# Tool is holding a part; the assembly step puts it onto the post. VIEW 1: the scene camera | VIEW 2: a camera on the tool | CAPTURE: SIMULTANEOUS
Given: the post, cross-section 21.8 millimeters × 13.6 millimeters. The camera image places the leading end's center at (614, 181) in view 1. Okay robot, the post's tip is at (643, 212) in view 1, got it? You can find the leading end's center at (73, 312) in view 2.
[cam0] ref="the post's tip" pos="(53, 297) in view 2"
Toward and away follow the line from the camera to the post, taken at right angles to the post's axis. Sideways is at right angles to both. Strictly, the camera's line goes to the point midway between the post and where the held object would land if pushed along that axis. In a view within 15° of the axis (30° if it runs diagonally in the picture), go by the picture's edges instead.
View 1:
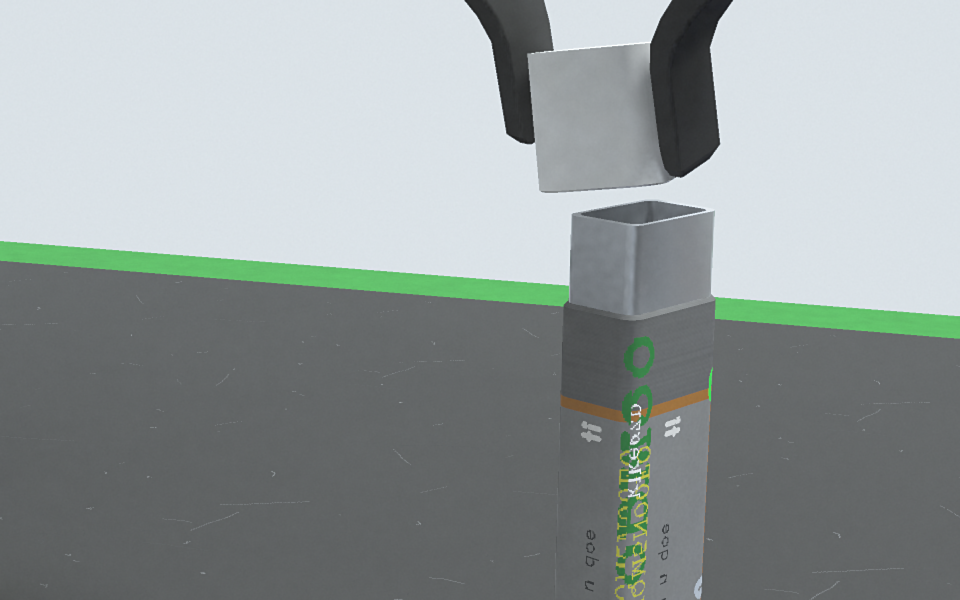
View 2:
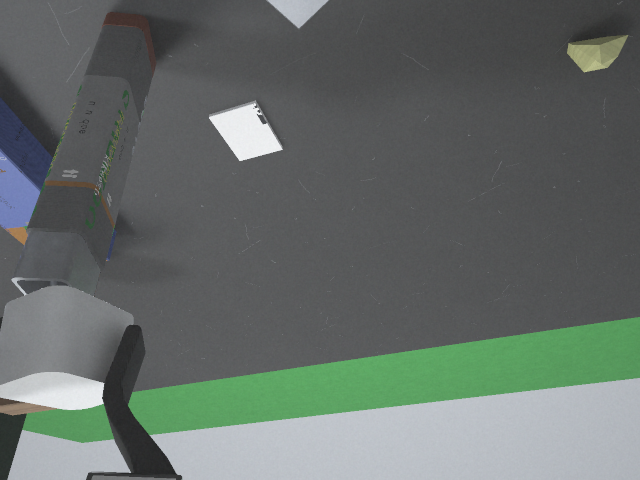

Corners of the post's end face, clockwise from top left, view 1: (565, 214), (651, 198), (720, 209), (635, 226)
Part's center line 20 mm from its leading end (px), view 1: (604, 54)
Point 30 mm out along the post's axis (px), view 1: (651, 19)
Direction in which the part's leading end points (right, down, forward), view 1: [0.09, 0.99, 0.13]
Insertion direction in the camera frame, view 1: [-0.02, 0.97, 0.23]
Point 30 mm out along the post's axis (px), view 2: (17, 413)
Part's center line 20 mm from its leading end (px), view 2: (65, 387)
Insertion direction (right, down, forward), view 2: [-0.03, -0.84, 0.55]
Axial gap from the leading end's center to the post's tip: 4.0 mm
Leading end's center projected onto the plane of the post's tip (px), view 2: (77, 298)
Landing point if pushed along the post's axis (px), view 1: (614, 206)
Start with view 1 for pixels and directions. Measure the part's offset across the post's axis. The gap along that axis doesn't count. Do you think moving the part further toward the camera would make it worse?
No
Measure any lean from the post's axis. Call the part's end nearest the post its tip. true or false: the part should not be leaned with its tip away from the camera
false
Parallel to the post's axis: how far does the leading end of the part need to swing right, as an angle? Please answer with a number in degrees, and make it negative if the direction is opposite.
-7
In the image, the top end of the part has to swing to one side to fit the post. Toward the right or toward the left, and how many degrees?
Toward the right, 7°
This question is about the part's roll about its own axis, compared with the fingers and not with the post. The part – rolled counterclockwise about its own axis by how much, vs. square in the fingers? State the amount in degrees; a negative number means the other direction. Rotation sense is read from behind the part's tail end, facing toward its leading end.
28
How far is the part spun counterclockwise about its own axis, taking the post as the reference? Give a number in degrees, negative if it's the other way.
28
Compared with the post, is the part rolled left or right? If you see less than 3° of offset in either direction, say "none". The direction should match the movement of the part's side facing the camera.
Right
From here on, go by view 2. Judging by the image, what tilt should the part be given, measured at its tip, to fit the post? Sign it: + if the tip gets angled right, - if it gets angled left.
8°
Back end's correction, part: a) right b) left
b
